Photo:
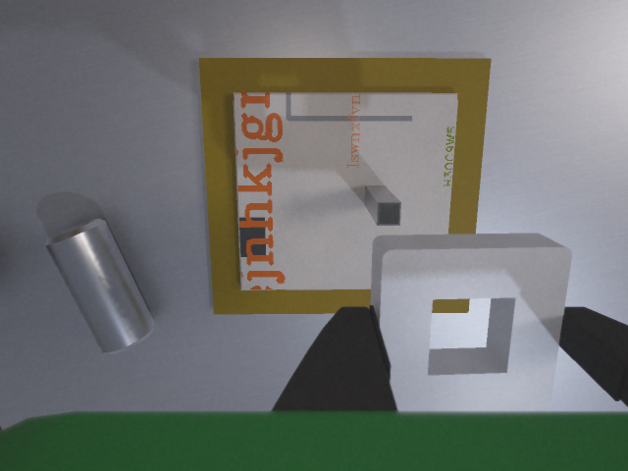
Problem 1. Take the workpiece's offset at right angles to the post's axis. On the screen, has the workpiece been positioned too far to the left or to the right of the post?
It has been positioned too far to the right.

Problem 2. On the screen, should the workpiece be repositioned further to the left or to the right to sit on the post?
It should be repositioned further to the left.

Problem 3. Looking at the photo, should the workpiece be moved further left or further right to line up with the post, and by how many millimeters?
Further left, 8.3 mm

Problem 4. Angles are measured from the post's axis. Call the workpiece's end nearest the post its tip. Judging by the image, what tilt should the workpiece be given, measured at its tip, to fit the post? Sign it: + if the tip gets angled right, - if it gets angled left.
2.4°

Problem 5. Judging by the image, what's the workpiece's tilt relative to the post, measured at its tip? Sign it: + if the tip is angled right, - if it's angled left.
-2.4°

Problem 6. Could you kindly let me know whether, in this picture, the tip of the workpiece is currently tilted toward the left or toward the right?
The tip is tilted toward the left.

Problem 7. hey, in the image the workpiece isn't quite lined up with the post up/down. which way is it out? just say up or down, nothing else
down
